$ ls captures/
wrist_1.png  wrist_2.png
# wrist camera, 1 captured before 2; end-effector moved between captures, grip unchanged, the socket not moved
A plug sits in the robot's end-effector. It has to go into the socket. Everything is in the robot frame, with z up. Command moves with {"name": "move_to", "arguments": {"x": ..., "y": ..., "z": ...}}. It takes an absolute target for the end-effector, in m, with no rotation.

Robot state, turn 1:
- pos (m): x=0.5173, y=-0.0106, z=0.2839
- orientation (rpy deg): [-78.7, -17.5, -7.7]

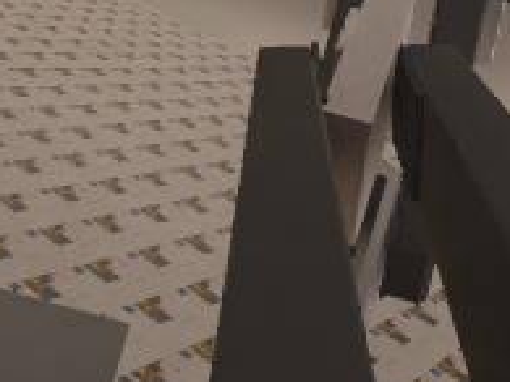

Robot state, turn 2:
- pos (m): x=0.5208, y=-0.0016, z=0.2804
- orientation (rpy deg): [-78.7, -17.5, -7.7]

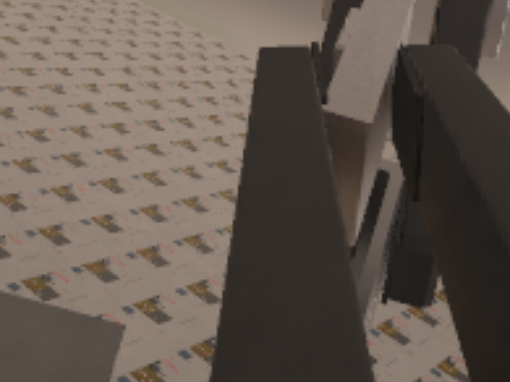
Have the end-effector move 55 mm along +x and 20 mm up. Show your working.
Now at x=0.5208, y=-0.0016, z=0.2804
Move by x=0.0550, y=0.0000, z=0.0200
x: 0.5208 + 0.0550 = 0.5758
y: -0.0016 + 0.0000 = -0.0016
z: 0.2804 + 0.0200 = 0.3004
So: {"name": "move_to", "arguments": {"x": 0.5758, "y": -0.0016, "z": 0.3004}}

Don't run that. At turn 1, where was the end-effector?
x=0.5173, y=-0.0106, z=0.2839
